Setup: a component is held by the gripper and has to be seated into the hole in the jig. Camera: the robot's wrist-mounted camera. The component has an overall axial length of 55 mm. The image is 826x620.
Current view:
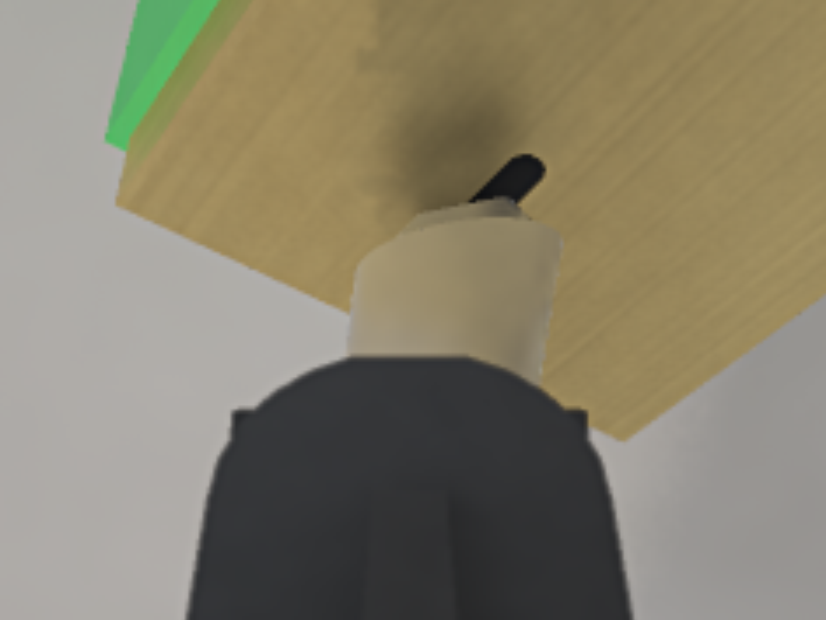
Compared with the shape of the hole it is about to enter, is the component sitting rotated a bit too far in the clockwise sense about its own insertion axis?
Yes

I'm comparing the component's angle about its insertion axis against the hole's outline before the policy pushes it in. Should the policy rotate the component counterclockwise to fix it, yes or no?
Yes.

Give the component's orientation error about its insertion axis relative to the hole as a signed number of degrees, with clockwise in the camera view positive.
38°

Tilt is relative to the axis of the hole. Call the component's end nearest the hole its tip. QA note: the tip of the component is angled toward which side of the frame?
Right

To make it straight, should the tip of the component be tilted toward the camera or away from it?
The tip should be tilted 11° toward the camera.

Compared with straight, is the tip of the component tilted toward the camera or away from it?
The tip is tilted 11° away from the camera.

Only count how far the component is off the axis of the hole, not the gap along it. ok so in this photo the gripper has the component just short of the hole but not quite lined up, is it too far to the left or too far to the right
too far to the left

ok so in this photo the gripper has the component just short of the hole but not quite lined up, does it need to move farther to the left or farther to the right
farther to the right

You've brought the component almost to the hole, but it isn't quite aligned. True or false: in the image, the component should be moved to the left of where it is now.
False

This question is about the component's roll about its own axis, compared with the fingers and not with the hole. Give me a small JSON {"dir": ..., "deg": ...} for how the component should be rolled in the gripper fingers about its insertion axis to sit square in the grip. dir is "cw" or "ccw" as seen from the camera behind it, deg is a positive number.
{"dir": "cw", "deg": 18}
